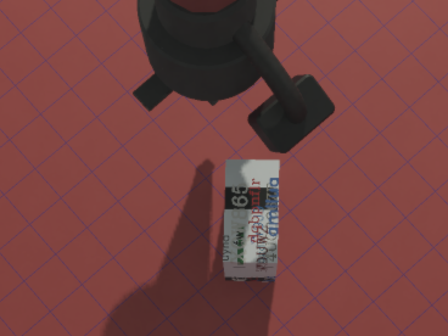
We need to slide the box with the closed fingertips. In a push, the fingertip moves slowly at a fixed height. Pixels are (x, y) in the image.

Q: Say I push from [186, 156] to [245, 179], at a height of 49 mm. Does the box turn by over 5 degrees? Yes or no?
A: Yes
